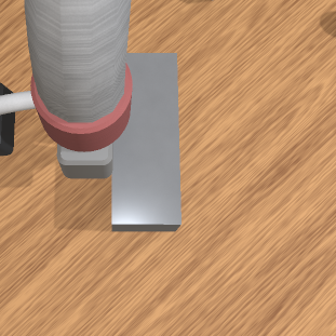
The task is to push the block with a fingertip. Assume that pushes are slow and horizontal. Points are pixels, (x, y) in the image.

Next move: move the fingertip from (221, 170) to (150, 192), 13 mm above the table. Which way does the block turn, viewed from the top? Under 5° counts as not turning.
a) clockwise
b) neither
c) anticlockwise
a

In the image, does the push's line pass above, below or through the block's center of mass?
Below it

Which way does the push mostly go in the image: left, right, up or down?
left
